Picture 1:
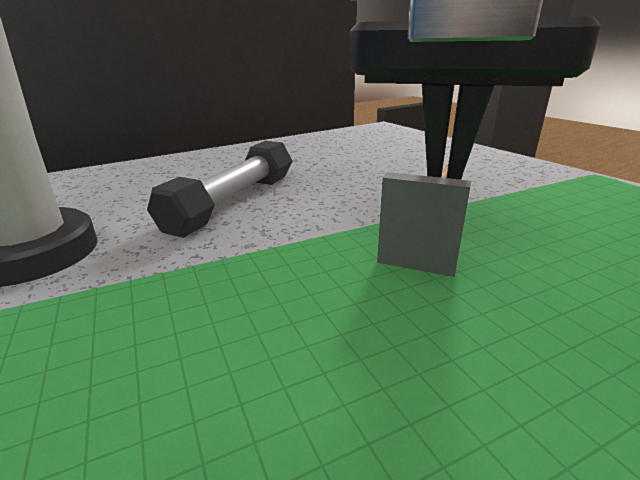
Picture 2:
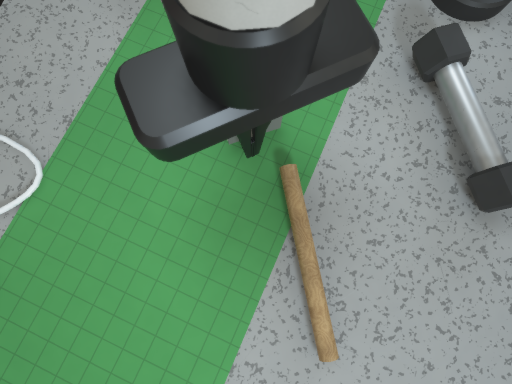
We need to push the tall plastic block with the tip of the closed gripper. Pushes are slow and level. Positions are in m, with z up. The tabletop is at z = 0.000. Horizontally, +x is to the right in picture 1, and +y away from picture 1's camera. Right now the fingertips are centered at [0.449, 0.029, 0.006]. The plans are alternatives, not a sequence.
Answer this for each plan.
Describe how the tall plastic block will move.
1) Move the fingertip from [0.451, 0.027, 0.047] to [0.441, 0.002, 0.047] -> It starts to tip over.
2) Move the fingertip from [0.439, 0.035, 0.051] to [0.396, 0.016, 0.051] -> It starts to tip over.
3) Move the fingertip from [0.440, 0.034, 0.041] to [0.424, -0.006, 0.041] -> It starts to tip over.
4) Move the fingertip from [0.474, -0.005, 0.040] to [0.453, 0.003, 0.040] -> It slides along with almost no turn.
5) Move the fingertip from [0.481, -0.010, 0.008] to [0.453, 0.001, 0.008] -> It slides along with almost no turn.
